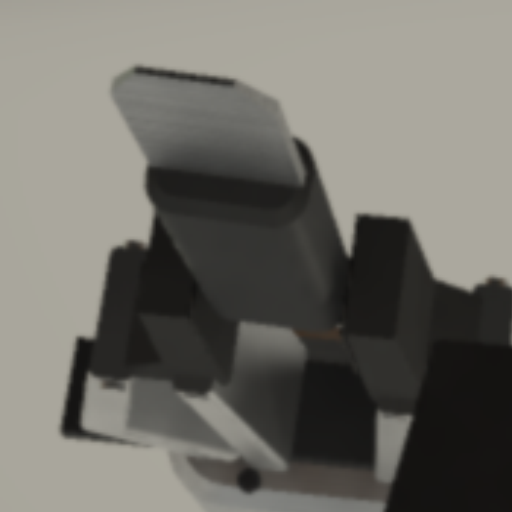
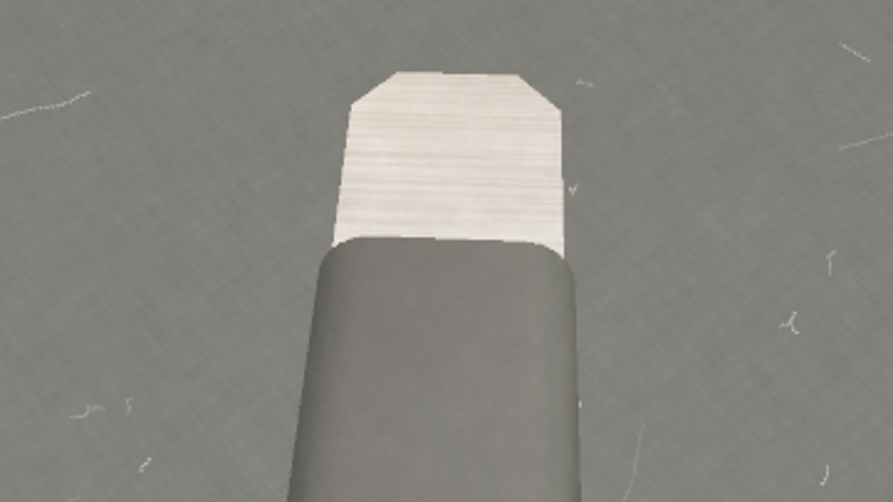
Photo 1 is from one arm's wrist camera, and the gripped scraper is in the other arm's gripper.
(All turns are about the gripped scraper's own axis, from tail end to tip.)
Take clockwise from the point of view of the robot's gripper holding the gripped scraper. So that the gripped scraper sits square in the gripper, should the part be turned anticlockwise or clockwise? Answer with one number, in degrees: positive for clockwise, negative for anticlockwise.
2
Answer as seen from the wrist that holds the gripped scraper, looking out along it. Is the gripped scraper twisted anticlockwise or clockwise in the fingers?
Anticlockwise
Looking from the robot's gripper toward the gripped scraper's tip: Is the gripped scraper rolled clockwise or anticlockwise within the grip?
Anticlockwise
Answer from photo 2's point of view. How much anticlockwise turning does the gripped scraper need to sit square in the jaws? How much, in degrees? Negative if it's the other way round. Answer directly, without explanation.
-2
